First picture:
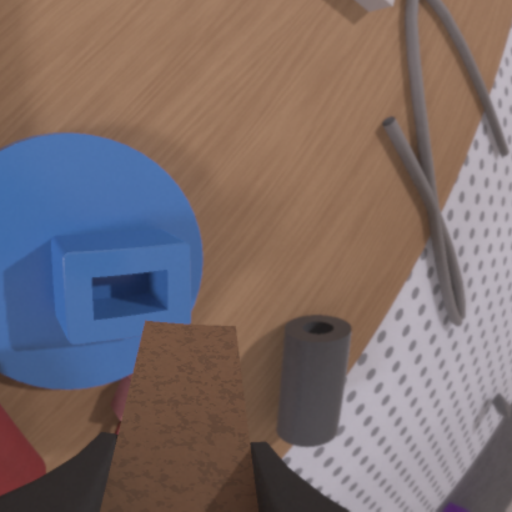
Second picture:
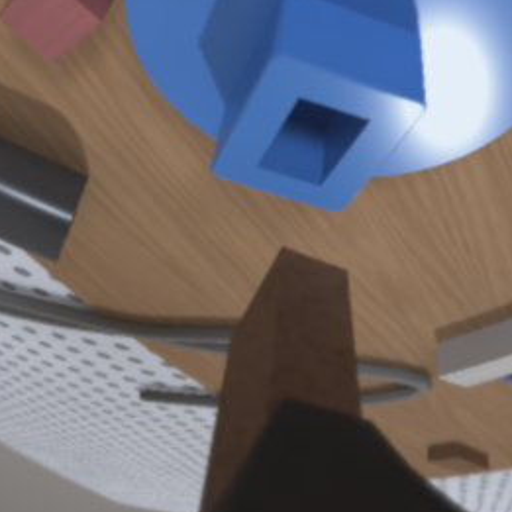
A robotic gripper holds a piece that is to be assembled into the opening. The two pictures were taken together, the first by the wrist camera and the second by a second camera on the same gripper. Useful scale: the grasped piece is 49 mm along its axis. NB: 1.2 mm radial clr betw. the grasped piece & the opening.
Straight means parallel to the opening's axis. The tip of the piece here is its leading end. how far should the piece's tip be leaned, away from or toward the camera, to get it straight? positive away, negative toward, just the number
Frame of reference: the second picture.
-30°
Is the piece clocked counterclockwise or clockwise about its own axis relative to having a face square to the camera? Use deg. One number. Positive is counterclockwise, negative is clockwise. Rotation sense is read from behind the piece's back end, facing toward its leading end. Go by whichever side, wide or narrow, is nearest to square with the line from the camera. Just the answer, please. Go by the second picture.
-21
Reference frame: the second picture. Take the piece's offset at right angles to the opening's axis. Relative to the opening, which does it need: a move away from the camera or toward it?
toward
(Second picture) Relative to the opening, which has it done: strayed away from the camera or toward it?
away
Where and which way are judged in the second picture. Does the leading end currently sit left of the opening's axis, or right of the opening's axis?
left
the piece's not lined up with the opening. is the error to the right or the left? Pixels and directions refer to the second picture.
to the left
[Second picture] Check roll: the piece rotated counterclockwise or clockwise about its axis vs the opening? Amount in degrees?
1° clockwise
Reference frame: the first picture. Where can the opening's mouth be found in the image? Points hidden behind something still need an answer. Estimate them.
(131, 295)
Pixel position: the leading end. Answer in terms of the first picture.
(189, 340)
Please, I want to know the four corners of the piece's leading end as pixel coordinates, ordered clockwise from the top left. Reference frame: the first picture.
(148, 321), (232, 326), (229, 357), (148, 352)
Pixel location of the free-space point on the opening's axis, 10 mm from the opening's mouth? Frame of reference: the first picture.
(147, 310)
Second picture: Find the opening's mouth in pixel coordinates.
(310, 145)
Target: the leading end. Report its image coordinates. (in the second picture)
(287, 302)
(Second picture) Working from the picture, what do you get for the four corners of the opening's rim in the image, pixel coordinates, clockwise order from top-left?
(299, 97), (370, 120), (320, 186), (256, 166)
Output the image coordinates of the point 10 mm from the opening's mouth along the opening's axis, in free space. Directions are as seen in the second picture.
(304, 197)
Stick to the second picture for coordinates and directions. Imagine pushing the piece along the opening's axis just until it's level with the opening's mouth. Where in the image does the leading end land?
(305, 151)
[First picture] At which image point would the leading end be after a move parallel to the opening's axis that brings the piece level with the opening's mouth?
(138, 294)
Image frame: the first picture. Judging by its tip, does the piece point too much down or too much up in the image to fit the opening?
up
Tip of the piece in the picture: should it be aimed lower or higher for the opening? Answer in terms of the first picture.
lower
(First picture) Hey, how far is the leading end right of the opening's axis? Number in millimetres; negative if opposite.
1.9
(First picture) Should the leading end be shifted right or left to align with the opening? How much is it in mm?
1.9 mm left
